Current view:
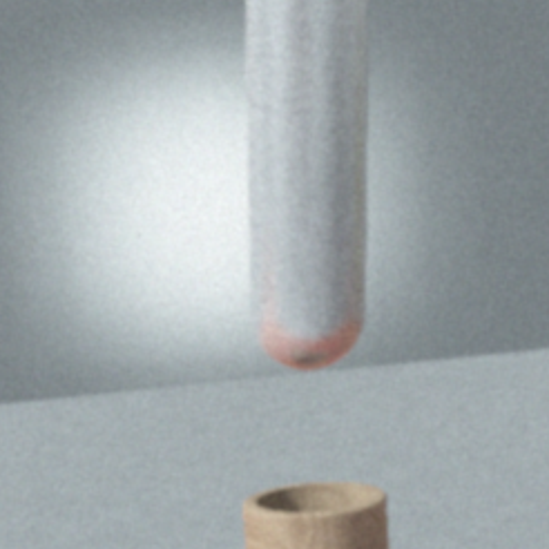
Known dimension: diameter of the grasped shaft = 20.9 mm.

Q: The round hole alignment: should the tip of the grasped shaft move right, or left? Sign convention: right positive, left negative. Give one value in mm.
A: -0.2

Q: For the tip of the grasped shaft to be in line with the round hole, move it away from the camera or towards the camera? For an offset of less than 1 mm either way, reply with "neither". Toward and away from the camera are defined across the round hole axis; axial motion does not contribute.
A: away

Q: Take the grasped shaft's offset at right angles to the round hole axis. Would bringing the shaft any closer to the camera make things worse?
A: Yes
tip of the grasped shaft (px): [307, 368]
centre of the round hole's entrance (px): [314, 497]
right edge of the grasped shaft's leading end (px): [319, 367]
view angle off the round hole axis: 77°
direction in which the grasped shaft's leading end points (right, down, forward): [0.03, 0.95, 0.30]
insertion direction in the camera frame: [0.09, 0.95, 0.30]

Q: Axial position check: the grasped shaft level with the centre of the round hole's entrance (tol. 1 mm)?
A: no
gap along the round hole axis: 24.7 mm
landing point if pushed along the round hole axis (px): [315, 501]
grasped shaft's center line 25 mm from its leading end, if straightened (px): [298, 227]
